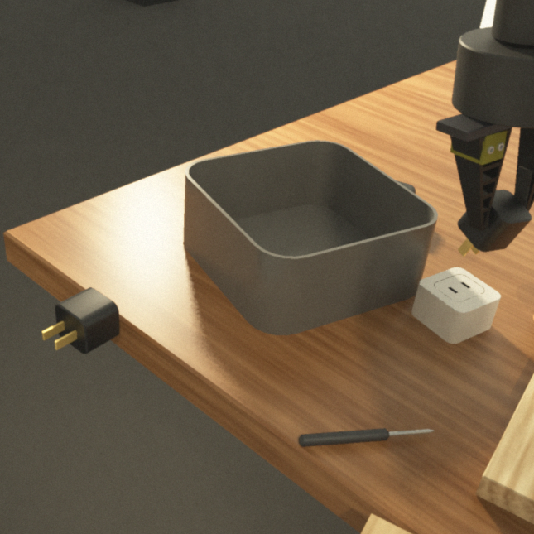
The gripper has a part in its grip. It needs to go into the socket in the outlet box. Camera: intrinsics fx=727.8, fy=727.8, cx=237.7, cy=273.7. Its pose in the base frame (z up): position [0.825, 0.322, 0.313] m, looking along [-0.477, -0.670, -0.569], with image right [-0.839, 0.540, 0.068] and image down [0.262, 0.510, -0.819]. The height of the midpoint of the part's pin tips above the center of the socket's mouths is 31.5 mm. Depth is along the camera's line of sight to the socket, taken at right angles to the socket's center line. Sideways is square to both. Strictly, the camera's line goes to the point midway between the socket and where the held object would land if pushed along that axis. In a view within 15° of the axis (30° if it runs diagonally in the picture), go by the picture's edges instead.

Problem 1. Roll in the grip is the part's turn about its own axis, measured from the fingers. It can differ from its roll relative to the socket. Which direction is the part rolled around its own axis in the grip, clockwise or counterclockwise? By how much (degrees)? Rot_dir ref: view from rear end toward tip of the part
4.7 deg clockwise
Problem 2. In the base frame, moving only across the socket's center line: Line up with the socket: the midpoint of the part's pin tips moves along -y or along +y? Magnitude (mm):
1.1 mm -y
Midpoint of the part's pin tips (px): [467, 252]
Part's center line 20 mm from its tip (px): [484, 231]
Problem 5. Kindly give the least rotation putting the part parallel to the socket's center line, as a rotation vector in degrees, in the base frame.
[18, 9, 0]
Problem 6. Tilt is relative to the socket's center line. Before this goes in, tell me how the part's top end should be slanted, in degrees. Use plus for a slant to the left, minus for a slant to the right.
+20.0°
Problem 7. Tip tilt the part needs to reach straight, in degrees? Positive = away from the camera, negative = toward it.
-3.1°
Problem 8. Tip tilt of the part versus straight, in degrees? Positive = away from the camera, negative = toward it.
+3.1°
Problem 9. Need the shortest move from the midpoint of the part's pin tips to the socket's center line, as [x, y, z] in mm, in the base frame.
[-4.7, -1.1, 0.0]
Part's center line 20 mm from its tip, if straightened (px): [474, 226]
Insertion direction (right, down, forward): [-0.07, 0.82, 0.57]
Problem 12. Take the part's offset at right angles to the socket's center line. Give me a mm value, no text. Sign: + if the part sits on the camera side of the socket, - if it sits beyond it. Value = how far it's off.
4.5
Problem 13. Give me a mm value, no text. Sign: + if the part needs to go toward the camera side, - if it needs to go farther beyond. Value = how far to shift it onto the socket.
-4.5
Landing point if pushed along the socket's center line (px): [455, 290]
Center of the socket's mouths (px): [459, 287]
